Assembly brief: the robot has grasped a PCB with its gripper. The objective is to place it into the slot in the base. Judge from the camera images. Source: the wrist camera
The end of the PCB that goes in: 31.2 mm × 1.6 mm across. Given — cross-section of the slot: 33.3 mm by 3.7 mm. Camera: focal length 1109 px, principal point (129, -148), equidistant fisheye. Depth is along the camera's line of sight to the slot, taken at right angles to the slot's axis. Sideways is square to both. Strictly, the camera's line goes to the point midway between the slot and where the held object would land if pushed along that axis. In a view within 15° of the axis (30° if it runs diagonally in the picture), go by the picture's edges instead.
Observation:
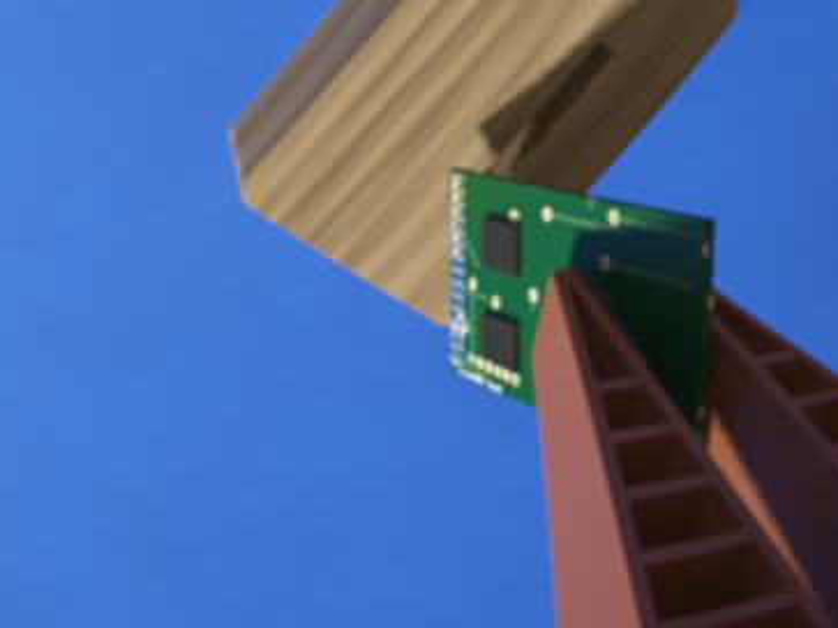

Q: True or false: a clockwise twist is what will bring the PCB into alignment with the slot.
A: True

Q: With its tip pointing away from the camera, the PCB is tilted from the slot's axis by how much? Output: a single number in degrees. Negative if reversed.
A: 8

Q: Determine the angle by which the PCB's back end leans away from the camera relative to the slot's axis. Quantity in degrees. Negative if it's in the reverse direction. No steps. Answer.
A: -8

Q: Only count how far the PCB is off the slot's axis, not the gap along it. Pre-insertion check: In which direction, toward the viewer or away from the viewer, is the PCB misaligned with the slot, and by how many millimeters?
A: Away from the viewer, 6.9 mm

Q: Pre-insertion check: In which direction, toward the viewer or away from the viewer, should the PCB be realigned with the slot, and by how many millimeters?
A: Toward the viewer, 6.9 mm

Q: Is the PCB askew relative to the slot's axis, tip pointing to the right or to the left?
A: Left

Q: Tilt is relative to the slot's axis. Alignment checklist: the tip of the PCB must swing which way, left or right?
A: right
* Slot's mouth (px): (535, 132)
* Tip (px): (453, 269)
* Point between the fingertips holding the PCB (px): (602, 307)
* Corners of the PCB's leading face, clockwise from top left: (448, 168), (457, 166), (457, 365), (448, 367)
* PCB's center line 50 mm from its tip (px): (691, 350)
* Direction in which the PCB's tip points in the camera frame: [-0.29, 0.13, 0.95]
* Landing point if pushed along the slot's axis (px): (437, 234)
